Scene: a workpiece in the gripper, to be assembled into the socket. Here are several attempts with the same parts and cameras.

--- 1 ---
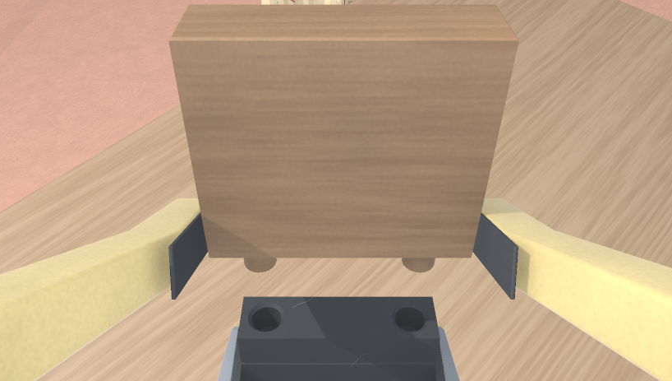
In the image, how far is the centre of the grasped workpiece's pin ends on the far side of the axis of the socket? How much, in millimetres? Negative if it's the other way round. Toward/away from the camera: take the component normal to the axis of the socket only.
0

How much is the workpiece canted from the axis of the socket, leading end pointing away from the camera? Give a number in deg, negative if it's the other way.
0

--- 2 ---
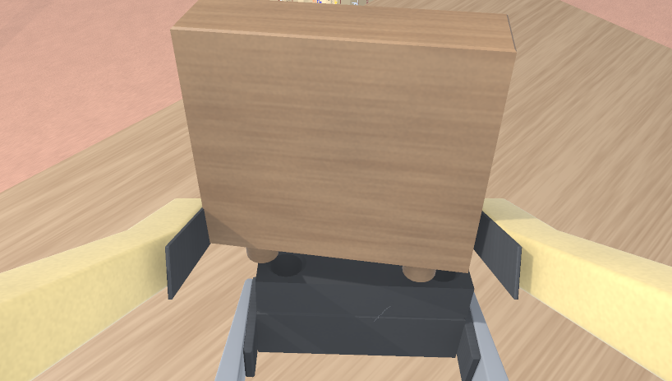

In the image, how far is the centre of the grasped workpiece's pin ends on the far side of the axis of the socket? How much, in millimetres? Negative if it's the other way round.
-2

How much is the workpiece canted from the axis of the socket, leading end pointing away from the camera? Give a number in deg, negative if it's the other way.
3
